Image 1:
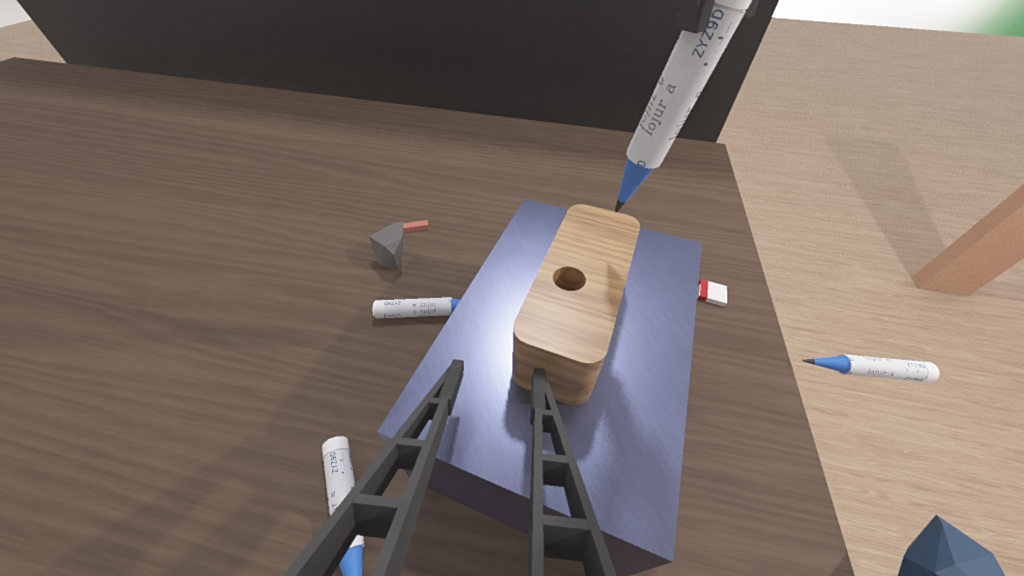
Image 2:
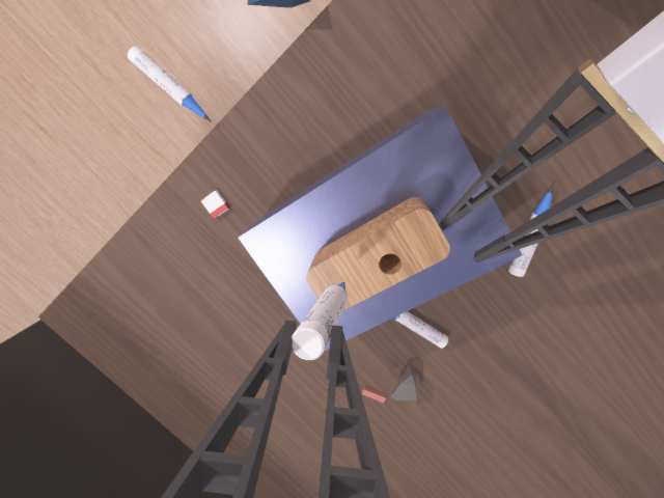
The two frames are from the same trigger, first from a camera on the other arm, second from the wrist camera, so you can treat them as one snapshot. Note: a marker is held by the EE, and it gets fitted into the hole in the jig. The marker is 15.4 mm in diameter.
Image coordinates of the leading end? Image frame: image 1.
(616, 211)
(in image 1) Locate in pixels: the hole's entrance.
(569, 278)
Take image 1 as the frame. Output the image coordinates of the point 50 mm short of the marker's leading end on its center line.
(665, 113)
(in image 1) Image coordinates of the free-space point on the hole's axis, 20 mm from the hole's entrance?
(574, 248)
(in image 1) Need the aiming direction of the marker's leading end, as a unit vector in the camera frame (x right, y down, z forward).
[-0.18, 0.60, 0.78]
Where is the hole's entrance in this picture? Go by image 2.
(390, 264)
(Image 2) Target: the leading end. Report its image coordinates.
(343, 283)
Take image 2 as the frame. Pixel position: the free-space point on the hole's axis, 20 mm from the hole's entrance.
(391, 275)
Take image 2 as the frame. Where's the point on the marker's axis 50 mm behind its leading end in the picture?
(328, 308)
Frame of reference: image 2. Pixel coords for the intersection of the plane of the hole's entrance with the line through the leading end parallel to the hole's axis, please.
(346, 270)
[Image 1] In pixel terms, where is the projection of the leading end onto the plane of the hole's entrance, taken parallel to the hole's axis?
(606, 246)
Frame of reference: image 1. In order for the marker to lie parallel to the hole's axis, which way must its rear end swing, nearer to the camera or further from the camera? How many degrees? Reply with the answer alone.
Further, 1°
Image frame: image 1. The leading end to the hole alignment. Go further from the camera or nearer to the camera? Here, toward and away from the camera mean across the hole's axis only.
Nearer
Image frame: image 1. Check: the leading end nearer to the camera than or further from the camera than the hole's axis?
Further
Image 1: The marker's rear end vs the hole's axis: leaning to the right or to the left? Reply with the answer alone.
Right
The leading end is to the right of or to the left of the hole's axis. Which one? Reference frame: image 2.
Left
